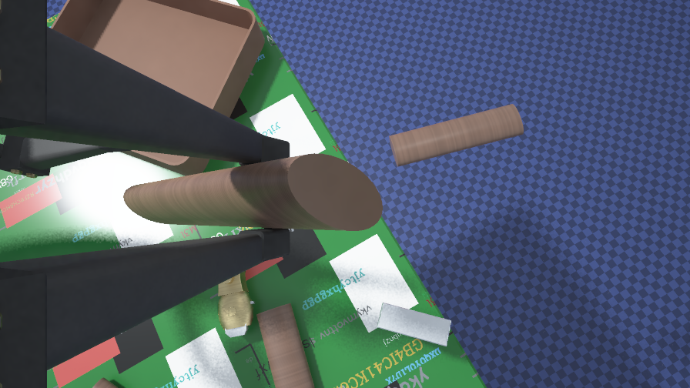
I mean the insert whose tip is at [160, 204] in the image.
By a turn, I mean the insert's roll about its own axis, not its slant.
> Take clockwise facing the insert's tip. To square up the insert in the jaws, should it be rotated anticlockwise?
no
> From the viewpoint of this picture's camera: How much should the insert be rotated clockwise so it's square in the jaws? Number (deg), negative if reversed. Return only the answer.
-18
